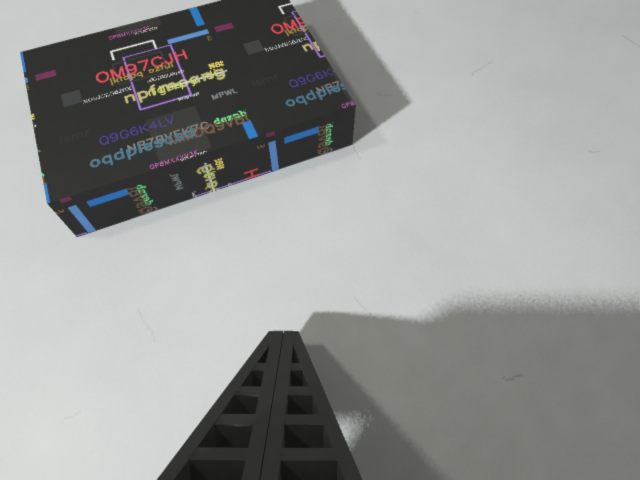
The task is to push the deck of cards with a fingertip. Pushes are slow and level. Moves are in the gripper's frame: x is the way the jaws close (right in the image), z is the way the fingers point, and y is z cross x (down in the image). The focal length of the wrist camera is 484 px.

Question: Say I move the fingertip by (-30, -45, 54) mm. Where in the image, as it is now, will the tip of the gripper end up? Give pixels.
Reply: (206, 145)

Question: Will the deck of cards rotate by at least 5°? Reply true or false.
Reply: false
